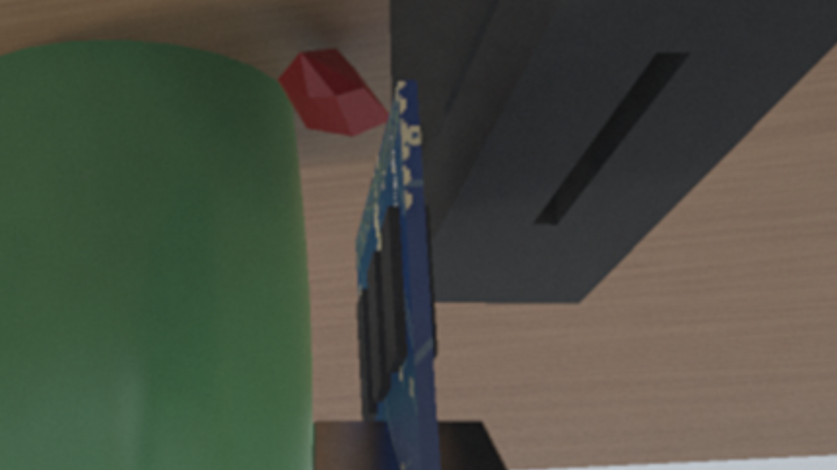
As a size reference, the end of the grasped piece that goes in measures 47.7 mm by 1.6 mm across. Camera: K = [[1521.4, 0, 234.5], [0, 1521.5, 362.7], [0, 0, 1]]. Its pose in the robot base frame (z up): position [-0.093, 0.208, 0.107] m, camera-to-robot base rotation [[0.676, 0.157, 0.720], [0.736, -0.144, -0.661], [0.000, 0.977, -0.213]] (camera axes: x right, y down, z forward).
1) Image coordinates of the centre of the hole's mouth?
(599, 151)
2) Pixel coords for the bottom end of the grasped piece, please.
(381, 171)
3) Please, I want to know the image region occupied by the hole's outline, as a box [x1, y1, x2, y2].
[531, 52, 691, 224]
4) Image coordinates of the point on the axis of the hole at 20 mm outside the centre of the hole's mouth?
(609, 343)
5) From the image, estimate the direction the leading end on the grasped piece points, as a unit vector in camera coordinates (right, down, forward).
[-0.03, -0.98, 0.21]
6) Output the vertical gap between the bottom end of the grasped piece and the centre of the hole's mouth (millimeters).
2.2 mm
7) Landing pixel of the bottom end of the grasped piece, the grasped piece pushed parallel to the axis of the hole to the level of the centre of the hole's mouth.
(380, 151)
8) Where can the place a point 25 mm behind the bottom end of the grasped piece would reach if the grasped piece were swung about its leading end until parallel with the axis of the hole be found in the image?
(386, 414)
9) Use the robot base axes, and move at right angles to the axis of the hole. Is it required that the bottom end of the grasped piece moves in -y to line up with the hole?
No
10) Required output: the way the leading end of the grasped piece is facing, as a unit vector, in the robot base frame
[-0.02, -0.02, -1.00]
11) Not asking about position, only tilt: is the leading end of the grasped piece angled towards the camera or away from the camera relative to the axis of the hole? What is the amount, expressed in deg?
Towards, 1°
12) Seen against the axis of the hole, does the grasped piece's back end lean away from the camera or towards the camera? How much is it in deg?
Away, 1°
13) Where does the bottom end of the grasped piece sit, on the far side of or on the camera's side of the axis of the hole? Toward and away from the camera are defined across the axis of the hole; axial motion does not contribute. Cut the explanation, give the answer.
Camera's side
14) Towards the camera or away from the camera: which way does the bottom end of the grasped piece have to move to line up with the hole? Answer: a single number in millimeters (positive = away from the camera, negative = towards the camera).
4.1
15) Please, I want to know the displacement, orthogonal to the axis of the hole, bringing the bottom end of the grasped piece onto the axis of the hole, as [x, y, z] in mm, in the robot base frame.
[15.3, 16.2, 0.0]
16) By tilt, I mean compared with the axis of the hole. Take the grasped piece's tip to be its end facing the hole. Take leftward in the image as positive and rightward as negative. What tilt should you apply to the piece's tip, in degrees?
-2°
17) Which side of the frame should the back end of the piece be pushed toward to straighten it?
Left
